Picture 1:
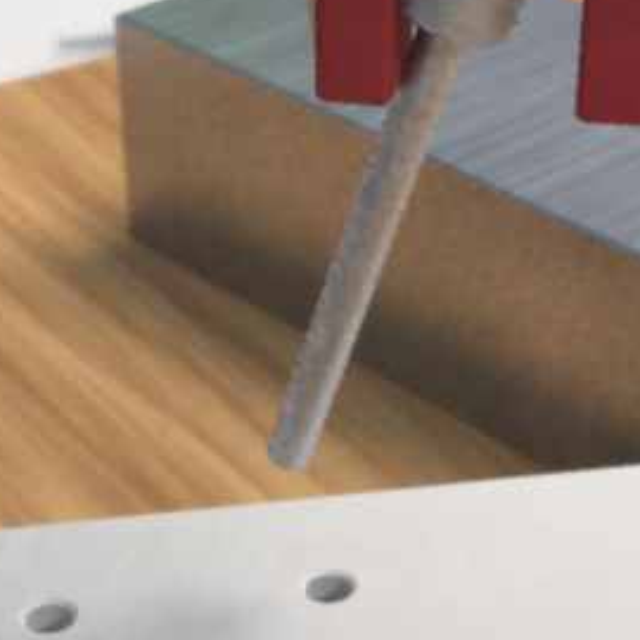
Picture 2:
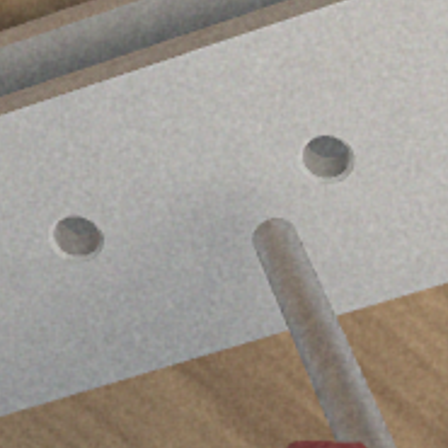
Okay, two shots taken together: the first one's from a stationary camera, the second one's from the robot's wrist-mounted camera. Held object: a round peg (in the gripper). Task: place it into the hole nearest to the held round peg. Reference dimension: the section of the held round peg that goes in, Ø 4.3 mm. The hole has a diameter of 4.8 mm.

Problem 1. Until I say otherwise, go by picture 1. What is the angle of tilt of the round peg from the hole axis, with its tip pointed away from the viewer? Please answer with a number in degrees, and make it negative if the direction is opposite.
4
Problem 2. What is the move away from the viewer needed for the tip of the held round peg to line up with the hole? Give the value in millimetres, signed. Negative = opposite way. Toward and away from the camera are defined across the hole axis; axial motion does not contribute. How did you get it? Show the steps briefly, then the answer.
Picture 1: tip at (287, 456), hole at (328, 585)
Picture 2: tip at (274, 237), hole at (325, 159)
Let g be the gap along the axis, d the offset away from picture 1's camera, and s the offset to the right in picture 1
s ≈ -3.7 mm
In picture 1 it looks 12.4 mm out along the axis: 0.8 g + 0.6 d + 0.01 s = 12.4
In picture 2 it looks 7.8 mm out along the axis: 0.5 g - 0.81 d - 0.3 s = 7.8
Solving: g = 14.9 mm, d = 0.9 mm
Answer: -0.9
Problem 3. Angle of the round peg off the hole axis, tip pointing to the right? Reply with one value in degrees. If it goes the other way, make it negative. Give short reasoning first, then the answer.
Tip at (287, 456)
30 mm back along its center line: (384, 192)
If it were straight, that would be at (280, 167)
The difference has a component of 103.7 px to the right
At about 11.55 px/mm, that's 103.7 / 11.55 = 9.0 mm
Its tail end leans asin(9.0 / 30) = 17° that way, so its tip points to the left
Answer: -17
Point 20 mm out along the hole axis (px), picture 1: (326, 414)
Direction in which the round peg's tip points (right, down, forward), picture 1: [-0.31, 0.71, 0.63]
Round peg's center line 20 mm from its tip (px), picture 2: (327, 358)
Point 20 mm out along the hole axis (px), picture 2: (311, 269)
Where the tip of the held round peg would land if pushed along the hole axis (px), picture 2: (287, 158)
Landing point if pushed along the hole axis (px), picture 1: (290, 580)
